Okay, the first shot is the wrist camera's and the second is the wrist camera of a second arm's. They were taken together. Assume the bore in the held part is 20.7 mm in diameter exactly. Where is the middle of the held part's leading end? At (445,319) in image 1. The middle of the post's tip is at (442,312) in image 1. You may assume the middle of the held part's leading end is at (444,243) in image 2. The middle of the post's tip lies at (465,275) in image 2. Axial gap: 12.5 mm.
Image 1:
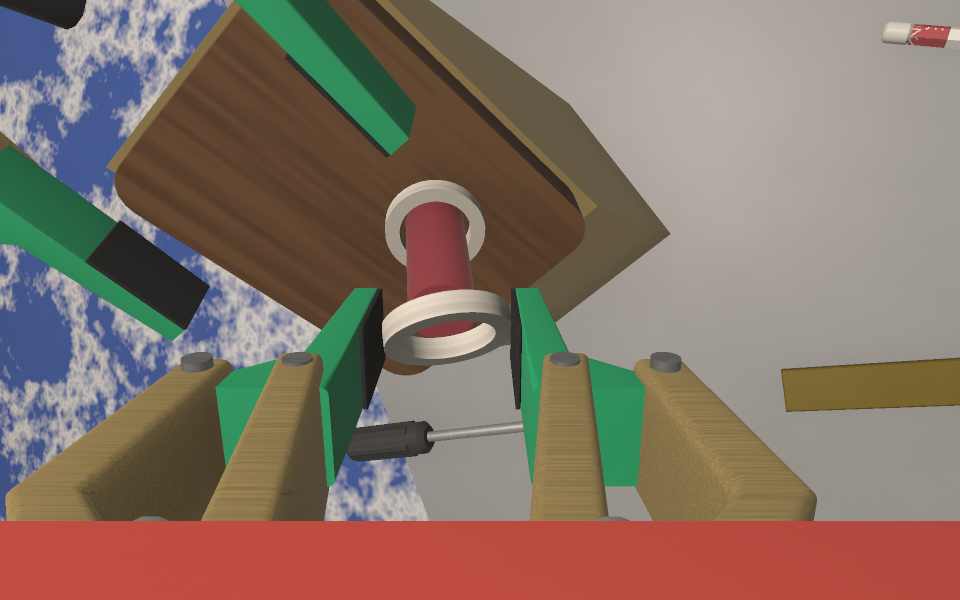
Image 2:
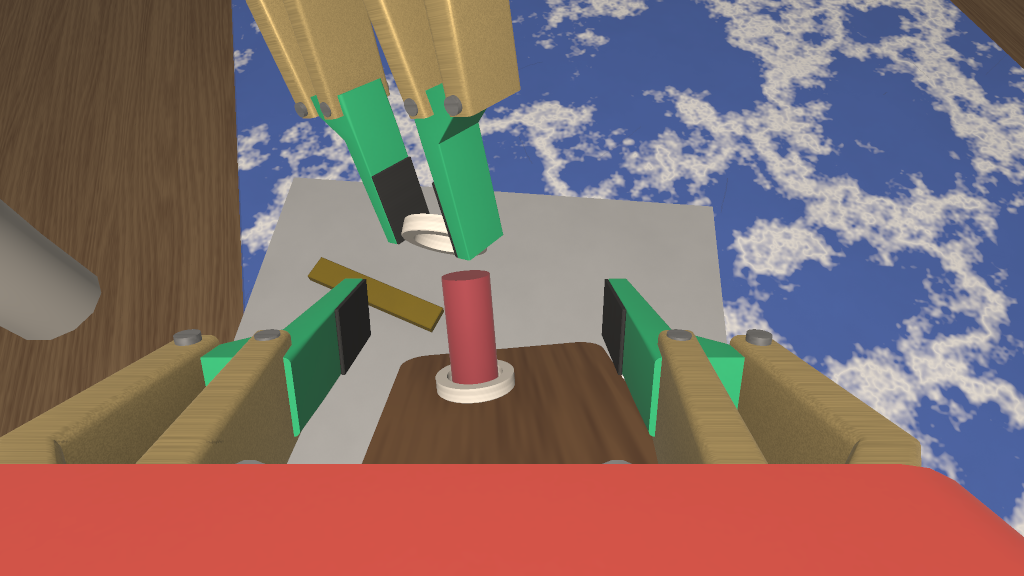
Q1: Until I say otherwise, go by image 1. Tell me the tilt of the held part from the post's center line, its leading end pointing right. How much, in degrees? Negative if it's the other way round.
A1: -4.3

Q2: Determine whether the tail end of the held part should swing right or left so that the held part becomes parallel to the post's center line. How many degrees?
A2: left, 4.3°

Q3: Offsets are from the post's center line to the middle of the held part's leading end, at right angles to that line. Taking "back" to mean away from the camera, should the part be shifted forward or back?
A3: back

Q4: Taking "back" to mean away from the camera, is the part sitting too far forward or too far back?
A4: too far forward

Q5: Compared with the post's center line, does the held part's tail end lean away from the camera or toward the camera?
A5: away

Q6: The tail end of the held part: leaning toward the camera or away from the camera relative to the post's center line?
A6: away

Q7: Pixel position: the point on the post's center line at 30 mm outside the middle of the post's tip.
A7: (450,401)

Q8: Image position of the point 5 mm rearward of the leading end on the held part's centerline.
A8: (449,339)

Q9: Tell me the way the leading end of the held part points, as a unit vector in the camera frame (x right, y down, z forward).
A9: [-0.18, -0.89, 0.42]

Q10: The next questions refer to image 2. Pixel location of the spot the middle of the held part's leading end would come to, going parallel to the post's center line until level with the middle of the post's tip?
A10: (447,279)

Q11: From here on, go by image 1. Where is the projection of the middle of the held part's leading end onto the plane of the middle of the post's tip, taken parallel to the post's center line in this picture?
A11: (442,286)
